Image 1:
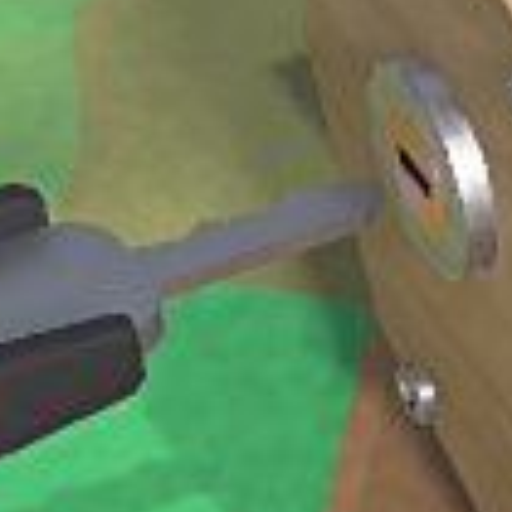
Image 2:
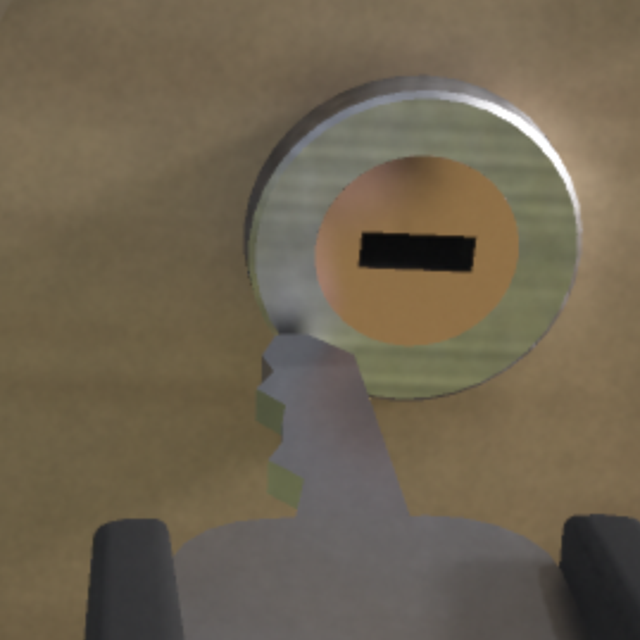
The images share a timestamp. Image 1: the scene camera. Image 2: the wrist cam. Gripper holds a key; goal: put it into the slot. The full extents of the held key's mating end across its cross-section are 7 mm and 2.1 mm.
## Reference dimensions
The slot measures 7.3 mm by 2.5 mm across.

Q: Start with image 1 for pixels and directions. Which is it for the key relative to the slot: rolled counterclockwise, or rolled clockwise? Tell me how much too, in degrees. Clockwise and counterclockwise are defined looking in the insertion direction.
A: counterclockwise, 3 deg
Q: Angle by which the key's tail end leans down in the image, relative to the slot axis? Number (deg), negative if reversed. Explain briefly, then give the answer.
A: Tip at x=378, y=191
30 mm back along its center line: x=82, y=295
If it were straight, that would be at x=81, y=293
The difference has a component of 2.3 px down in the image
At about 10.91 px/mm, that's 2.3 / 10.91 = 0.2 mm
Its tail end leans asin(0.2 / 30) = 0° that way
Final answer: 0
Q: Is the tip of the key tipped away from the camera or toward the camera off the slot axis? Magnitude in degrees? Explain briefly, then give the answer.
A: If it were straight, the key would be seen about 74° from end-on
It's seen about 74° from end-on
Its tail end leans 74 - 74 = 0°
Final answer: 0 deg
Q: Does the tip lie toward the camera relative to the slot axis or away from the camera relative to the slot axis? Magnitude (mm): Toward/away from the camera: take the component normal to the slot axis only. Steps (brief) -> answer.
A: Image 1: tip at x=378, y=191, slot at x=415, y=172
Image 2: tip at x=291, y=350, slot at x=417, y=251
Let g be the gap along the axis, d the offset away from image 1's camera, and s the offset downward in image 1
s ≈ 0.5 mm
In image 1 it looks 3.8 mm out along the axis: 0.96 g + 0.28 d = 3.8
In image 2 it looks -9.7 mm across the axis (right is positive): -0.98 d + 0.2 s = -9.7
Solving: g = 1.0 mm, d = 10.0 mm
Final answer: away, 10.0 mm
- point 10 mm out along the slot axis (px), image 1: x=315, y=207
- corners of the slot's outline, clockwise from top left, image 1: x=397, y=141, x=430, y=183, x=433, y=204, x=400, y=162
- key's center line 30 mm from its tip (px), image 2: x=363, y=598
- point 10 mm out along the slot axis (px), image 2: x=444, y=317
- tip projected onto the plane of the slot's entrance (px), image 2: x=289, y=343
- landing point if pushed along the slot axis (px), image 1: x=388, y=187
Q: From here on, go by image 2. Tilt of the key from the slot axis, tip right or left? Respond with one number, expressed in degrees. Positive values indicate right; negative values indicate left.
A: -1
